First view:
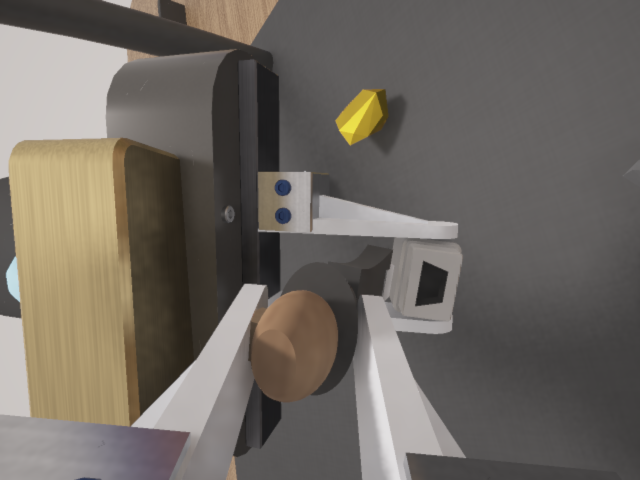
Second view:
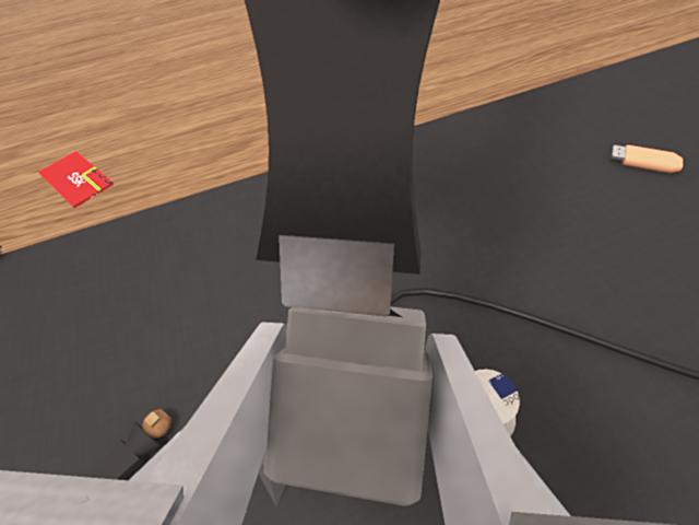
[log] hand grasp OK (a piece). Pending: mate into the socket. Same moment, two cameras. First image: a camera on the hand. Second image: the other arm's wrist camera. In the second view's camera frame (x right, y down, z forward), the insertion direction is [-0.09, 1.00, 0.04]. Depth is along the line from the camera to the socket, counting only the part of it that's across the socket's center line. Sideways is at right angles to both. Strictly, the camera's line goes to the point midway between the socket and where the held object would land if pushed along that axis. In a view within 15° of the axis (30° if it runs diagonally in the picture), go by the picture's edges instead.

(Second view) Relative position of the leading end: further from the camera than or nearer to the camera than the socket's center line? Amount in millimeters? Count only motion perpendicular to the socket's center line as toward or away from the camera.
14.0 mm nearer

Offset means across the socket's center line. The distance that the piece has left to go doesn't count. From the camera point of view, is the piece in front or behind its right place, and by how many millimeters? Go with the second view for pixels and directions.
In front, 14.0 mm

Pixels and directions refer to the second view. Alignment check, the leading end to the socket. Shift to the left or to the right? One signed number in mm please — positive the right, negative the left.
2.8

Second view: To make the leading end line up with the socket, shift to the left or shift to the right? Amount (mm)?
2.8 mm right

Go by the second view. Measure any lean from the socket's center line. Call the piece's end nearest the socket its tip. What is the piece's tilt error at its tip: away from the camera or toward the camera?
The tip is off by 19° away from the camera.

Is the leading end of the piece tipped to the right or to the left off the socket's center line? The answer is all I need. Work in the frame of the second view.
right

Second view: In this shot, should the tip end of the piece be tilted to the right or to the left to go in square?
It should be tilted to the left.
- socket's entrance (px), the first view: (432, 285)
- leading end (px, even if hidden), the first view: (379, 277)
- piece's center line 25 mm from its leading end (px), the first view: (348, 302)
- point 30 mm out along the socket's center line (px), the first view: (468, 332)
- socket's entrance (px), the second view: (361, 309)
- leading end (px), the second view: (340, 299)
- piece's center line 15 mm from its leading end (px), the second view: (342, 168)
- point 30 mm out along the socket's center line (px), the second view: (380, 105)
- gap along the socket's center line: 3.0 mm
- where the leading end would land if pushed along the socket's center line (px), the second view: (338, 324)
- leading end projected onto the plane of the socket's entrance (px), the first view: (378, 274)

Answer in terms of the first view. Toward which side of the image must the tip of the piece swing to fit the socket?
Left
